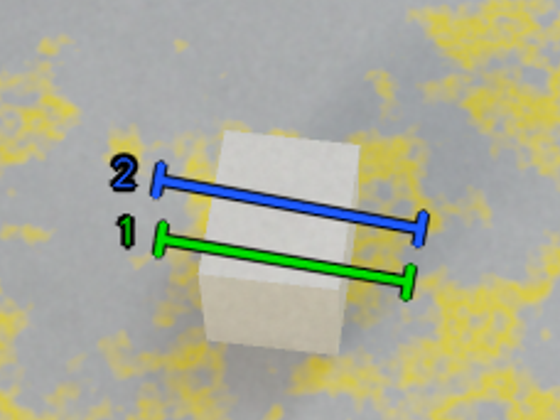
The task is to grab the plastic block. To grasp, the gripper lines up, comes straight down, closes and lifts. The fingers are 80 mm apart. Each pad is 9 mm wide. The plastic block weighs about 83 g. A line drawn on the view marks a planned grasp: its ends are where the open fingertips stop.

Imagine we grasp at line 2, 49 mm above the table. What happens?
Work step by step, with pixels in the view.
Open fingertips: [158, 180] and [420, 229]
Way in: clear.
Between the pads: nothing. They close 6 mm short of it.
Answer: The fingers miss it, and close on air.
